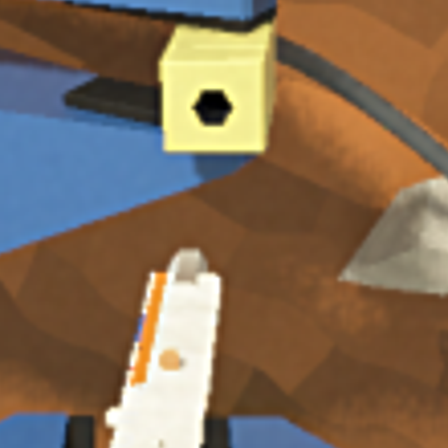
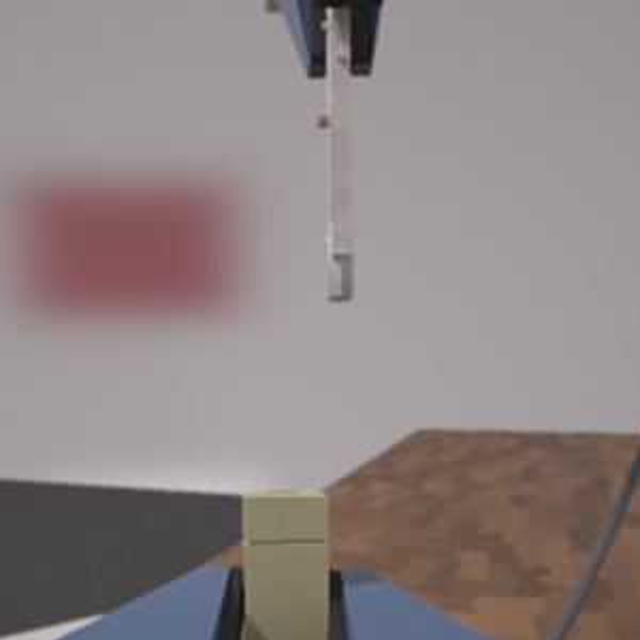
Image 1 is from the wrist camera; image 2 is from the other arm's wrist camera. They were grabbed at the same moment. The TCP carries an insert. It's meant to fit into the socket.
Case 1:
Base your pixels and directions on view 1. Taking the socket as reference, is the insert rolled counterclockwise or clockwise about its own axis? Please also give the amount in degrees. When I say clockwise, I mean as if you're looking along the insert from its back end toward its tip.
Can't tell exactly from this view: probably between 12° clockwise and 17° counterclockwise. A closer look or another angle would help.
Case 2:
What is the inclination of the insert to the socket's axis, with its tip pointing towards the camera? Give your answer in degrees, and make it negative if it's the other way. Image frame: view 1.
-1
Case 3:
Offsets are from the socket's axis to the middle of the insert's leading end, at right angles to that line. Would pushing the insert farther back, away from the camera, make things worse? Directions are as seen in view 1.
Yes
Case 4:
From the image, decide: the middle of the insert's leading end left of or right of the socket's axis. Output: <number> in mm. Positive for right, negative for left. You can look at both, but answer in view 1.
2.4
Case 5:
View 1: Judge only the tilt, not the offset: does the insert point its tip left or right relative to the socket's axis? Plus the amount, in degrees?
left, 2°
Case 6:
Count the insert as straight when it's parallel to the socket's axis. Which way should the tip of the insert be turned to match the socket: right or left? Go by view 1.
Right
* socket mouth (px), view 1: (212, 107)
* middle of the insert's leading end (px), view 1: (189, 264)
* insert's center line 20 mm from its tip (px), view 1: (173, 358)
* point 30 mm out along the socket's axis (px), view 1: (182, 203)
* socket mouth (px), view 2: (283, 492)
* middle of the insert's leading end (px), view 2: (339, 299)
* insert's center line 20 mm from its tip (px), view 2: (339, 152)
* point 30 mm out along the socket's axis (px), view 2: (282, 273)
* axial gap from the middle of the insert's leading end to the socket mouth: 26.6 mm
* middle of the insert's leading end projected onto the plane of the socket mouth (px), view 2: (340, 491)
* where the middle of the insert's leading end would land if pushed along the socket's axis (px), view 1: (214, 173)
